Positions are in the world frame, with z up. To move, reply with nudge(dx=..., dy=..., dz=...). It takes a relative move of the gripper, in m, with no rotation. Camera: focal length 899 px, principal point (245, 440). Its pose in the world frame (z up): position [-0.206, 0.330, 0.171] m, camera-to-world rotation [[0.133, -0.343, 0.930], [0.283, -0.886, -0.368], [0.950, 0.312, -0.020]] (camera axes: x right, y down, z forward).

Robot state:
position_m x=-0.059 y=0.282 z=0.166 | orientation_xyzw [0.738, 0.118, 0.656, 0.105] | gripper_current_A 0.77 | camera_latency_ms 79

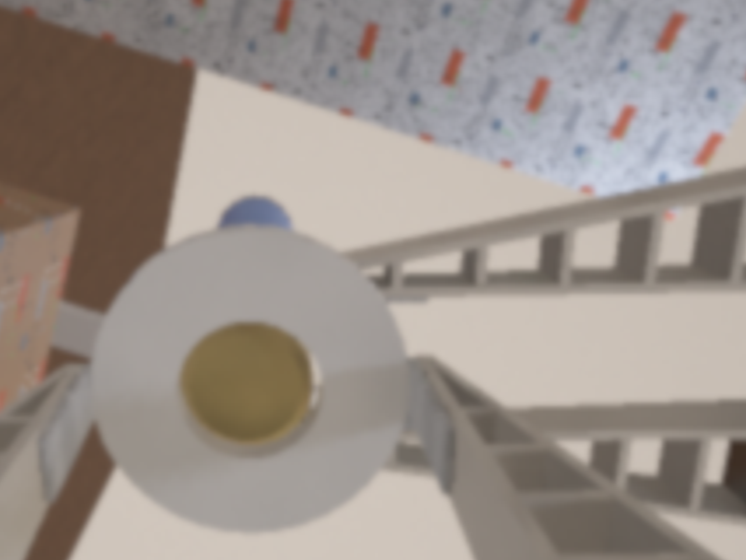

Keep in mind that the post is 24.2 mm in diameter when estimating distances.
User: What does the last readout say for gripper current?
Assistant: 0.77 A
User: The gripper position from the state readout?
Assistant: x=-0.059 y=0.282 z=0.166
